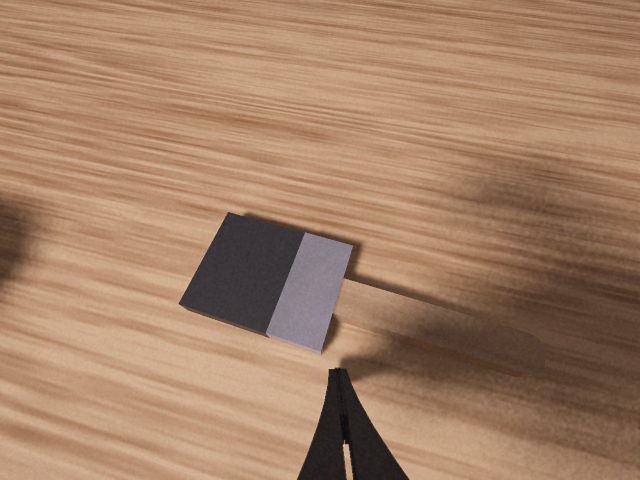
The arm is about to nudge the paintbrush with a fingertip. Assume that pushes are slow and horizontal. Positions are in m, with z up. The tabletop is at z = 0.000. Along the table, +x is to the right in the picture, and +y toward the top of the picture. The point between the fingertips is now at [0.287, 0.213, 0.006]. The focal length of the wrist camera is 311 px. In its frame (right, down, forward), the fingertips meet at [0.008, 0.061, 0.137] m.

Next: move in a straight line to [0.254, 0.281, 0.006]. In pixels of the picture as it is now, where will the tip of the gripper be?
[272, 240]

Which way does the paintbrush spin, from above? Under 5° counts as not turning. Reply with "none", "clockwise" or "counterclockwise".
clockwise
